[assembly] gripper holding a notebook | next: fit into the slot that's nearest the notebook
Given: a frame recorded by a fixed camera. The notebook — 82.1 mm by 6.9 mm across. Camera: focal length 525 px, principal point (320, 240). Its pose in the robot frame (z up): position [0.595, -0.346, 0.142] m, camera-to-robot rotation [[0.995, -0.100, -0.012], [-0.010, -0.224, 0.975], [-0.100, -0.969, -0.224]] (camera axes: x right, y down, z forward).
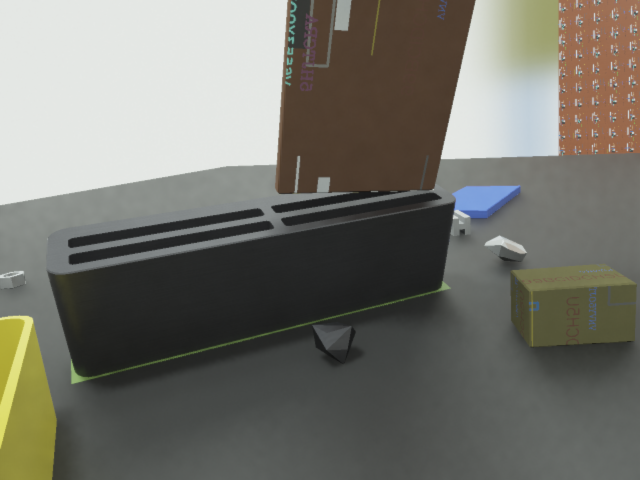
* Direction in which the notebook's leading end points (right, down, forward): [-0.10, 0.88, 0.47]
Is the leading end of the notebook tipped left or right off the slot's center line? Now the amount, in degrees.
Left, 4 deg
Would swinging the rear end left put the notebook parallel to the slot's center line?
Yes
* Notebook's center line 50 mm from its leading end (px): (372, 87)
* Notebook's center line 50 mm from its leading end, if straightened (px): (363, 87)
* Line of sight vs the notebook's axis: 68 deg
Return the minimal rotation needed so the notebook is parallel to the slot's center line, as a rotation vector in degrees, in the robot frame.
[1, -4, -1]
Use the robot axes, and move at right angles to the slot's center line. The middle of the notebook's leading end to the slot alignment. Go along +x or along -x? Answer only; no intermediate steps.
-x
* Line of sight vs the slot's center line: 65 deg
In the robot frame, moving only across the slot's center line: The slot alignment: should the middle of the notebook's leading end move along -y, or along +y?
+y
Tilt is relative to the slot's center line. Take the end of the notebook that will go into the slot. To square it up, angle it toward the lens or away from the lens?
Away from the lens
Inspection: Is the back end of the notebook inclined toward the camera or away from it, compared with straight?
The back end is inclined 2° away from the camera.
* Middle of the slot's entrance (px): (352, 196)
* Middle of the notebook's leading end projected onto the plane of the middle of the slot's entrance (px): (356, 199)
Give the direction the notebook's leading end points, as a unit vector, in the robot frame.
[-0.19, 0.26, -0.95]
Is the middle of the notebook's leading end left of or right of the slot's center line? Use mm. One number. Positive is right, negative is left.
2.2
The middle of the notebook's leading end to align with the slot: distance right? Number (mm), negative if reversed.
-2.2
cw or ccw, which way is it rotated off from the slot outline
cw
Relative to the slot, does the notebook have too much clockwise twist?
Yes.
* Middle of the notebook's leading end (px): (357, 190)
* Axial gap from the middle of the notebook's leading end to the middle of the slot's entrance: 5.0 mm
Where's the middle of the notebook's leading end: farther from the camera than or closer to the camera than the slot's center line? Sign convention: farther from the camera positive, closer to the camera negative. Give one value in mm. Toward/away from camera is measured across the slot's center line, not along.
-2.8
